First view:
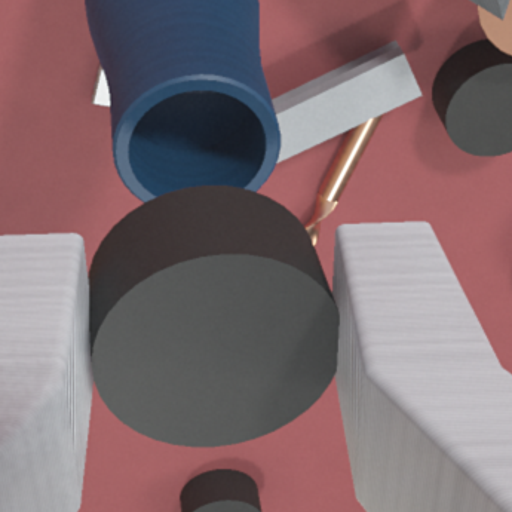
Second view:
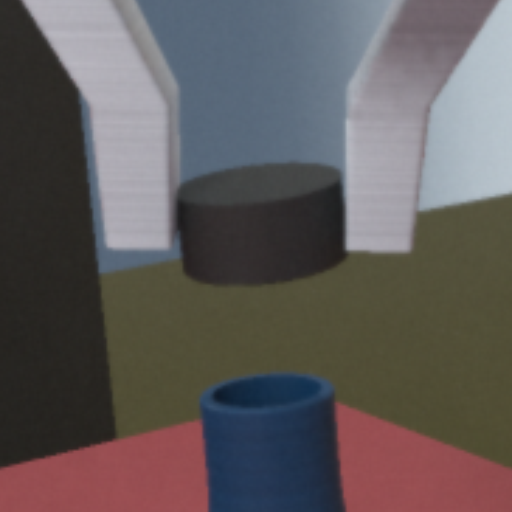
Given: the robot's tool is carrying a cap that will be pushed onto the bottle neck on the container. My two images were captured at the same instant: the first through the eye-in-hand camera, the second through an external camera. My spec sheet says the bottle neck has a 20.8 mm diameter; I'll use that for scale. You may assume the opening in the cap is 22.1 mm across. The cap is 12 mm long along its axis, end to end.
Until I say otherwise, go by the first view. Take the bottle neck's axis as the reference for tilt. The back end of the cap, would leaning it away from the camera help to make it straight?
Yes
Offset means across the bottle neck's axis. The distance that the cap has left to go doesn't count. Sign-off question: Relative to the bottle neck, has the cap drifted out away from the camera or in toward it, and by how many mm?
Out away from the camera, 4.2 mm
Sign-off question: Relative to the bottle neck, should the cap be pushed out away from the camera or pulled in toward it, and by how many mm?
In toward the camera, 4.2 mm
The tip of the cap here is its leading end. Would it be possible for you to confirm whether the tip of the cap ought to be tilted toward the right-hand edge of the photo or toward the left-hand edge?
It ought to be tilted toward the right-hand edge.
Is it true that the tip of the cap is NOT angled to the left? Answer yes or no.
no
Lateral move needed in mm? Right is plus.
1.8 mm
